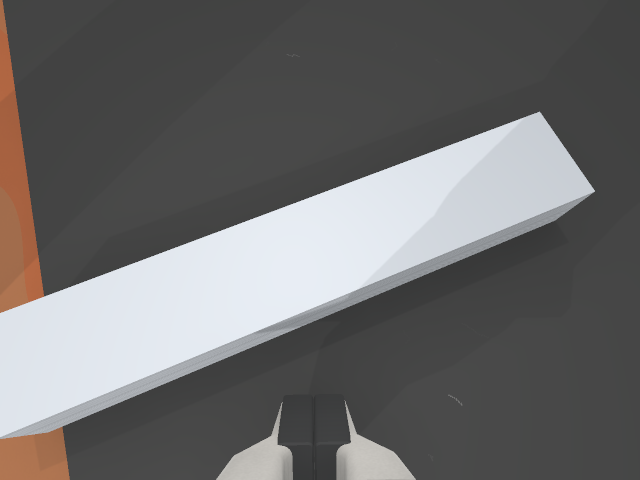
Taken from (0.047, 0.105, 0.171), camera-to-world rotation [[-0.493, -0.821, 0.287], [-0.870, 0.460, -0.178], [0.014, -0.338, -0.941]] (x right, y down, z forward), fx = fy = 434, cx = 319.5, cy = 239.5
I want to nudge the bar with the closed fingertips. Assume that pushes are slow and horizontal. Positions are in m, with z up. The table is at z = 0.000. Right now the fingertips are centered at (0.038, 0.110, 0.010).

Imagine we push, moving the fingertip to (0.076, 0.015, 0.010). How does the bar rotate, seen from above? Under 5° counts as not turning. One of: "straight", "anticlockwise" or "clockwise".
anticlockwise

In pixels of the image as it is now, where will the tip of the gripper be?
(474, 212)

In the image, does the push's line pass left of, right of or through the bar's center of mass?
Right of it

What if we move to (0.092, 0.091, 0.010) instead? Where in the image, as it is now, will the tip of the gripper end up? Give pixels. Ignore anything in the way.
(288, 269)
